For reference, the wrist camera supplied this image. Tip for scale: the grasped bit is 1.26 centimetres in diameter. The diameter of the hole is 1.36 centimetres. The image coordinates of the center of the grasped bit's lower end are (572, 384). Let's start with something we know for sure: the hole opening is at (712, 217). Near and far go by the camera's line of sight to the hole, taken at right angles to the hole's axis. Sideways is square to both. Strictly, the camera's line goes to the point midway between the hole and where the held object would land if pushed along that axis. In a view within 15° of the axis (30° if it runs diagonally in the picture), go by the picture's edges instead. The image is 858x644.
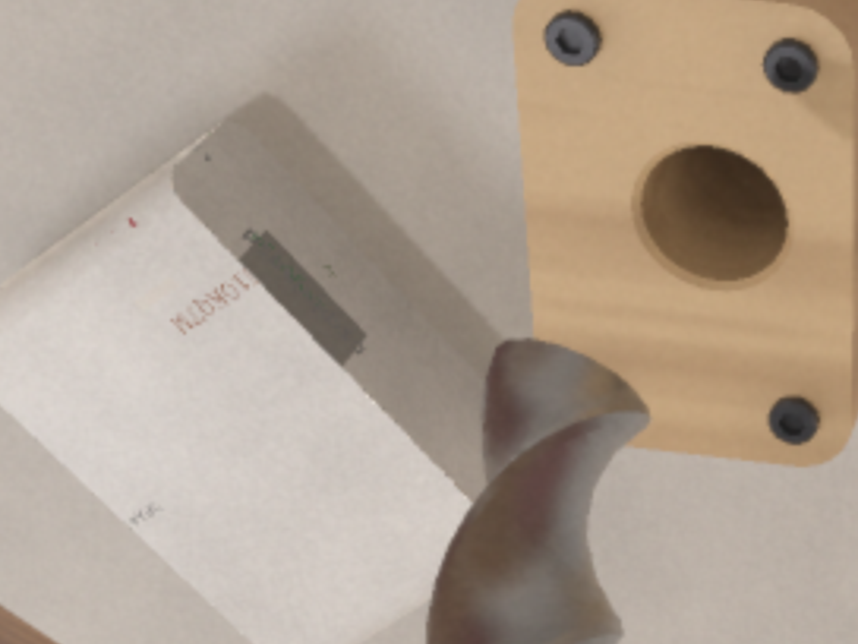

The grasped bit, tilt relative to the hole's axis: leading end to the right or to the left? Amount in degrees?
9° left
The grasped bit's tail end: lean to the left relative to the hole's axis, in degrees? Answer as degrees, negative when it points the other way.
-9
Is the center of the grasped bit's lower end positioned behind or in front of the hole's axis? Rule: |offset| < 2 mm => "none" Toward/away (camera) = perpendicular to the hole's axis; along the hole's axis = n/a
in front
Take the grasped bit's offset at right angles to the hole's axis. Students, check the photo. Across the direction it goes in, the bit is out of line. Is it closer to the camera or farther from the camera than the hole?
Closer
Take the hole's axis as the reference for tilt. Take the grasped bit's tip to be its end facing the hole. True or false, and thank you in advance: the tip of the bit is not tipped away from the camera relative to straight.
False
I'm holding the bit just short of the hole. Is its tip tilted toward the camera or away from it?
Away from the camera.
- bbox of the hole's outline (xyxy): [639, 148, 785, 284]
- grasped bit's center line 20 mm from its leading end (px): (548, 511)
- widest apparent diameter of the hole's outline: 153 px
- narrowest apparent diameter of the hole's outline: 128 px
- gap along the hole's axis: 41.3 mm
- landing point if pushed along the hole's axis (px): (703, 174)
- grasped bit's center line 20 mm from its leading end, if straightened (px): (491, 514)
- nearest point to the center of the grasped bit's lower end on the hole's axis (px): (584, 432)
